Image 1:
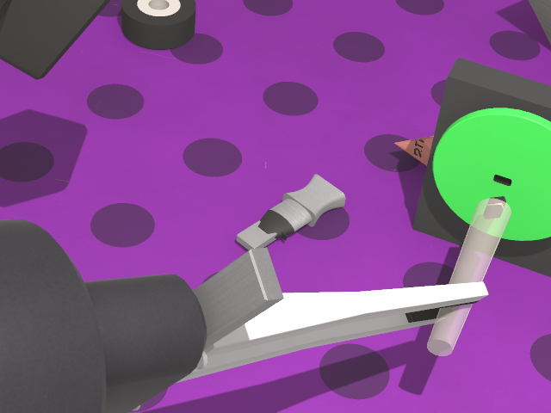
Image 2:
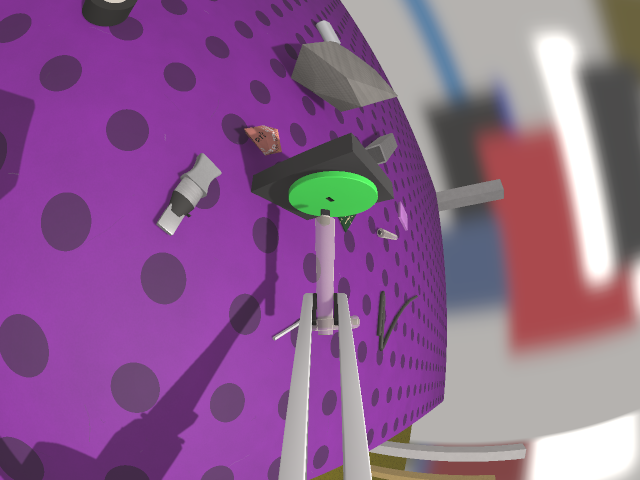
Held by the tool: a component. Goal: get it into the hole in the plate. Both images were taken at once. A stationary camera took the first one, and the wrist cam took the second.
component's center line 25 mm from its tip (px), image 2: [325, 247]
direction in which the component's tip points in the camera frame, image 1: [0.38, -0.62, 0.69]
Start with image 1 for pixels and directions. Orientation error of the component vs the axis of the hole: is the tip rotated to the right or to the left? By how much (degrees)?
1 degree left
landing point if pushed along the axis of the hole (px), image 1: [502, 189]
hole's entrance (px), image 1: [502, 180]
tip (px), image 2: [325, 210]
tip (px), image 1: [497, 199]
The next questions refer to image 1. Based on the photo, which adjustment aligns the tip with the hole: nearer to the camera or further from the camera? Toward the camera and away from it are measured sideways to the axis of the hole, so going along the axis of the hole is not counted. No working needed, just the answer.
nearer
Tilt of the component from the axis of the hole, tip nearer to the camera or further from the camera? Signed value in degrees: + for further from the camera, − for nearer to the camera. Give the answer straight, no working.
-1
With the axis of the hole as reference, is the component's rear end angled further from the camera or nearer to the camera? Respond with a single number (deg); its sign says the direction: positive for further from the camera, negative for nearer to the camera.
1
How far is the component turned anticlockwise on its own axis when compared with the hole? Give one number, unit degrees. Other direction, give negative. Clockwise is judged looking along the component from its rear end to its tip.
31
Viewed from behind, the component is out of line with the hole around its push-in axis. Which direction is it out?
Counterclockwise
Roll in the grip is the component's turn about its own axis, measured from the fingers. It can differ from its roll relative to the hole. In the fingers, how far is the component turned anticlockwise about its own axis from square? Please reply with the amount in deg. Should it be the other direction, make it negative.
-25
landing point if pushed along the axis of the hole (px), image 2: [325, 201]
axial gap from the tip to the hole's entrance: 6 mm
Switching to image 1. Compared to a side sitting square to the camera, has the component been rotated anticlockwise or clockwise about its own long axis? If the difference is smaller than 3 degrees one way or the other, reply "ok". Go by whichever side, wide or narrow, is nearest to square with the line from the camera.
anticlockwise
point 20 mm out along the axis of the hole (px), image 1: [488, 213]
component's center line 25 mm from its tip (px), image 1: [480, 242]
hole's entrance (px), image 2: [330, 199]
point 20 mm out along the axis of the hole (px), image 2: [330, 228]
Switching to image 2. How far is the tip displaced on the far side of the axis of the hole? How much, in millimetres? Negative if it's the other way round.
3
